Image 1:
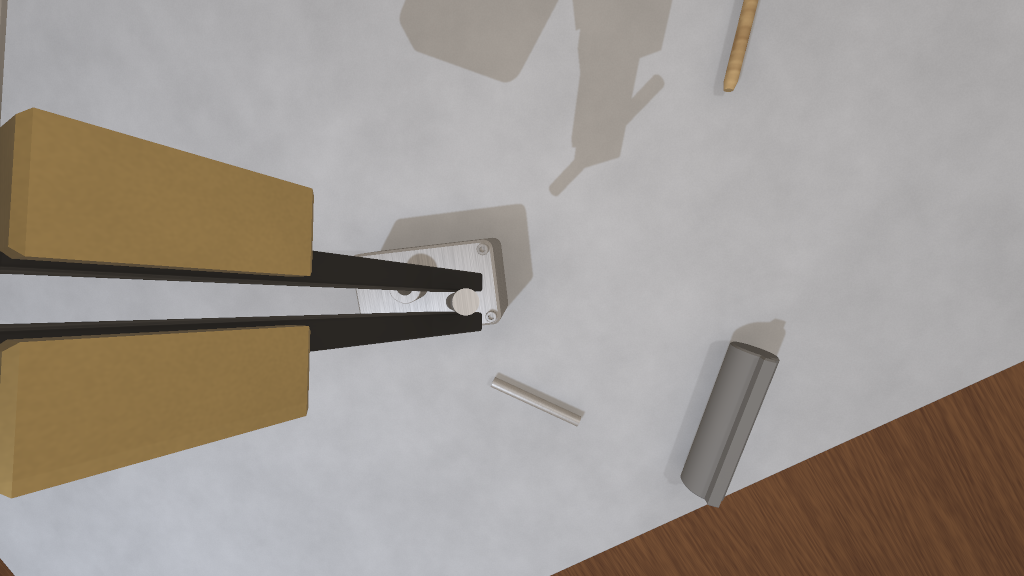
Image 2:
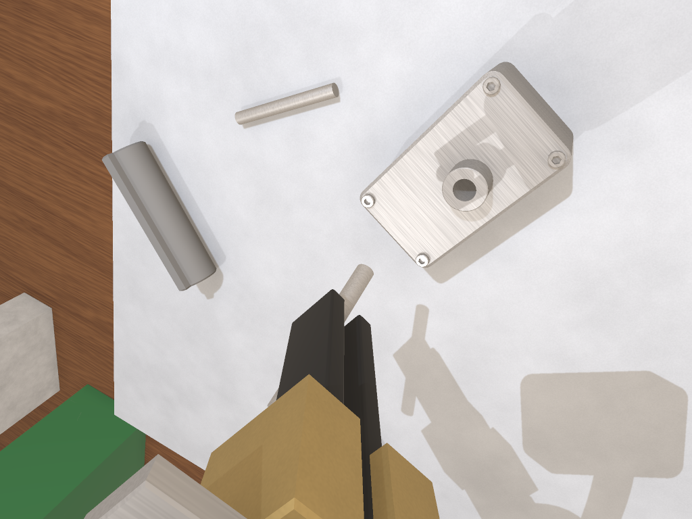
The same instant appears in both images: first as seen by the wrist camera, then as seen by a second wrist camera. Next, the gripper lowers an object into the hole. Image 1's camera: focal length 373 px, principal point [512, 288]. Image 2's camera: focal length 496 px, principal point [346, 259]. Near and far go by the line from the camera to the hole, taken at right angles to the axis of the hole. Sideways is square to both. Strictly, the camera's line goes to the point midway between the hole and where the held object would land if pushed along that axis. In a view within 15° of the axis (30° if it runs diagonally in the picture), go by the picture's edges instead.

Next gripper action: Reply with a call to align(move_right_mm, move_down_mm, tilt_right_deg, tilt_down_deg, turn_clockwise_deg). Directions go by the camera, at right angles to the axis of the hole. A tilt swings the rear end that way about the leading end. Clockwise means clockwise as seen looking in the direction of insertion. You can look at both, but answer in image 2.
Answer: align(29.6, -25.9, 6, -20, 0)
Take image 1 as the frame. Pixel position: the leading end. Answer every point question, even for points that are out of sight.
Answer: [454, 301]
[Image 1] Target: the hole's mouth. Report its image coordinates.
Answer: [404, 286]
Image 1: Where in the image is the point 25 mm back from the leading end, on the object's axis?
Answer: [457, 301]
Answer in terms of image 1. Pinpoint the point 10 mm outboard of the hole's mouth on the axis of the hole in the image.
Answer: [397, 289]
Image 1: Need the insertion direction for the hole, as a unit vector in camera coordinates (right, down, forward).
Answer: [0.11, -0.16, 0.98]
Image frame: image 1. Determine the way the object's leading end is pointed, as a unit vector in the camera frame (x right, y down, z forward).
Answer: [-0.20, 0.04, 0.98]
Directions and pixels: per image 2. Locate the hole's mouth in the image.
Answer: [464, 190]
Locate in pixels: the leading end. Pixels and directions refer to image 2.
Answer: [365, 270]
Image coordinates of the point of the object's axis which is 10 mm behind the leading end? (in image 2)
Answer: [354, 288]
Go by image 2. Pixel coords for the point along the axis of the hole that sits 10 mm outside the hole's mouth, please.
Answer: [459, 197]
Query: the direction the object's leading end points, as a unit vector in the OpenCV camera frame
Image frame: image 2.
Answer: [0.46, -0.69, 0.56]
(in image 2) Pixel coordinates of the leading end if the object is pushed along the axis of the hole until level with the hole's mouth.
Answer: [395, 234]
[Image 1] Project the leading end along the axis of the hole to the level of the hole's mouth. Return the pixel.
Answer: [472, 287]
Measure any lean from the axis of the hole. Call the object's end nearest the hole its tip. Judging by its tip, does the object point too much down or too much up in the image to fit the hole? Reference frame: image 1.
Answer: down
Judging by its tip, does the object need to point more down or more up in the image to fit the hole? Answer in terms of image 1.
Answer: up
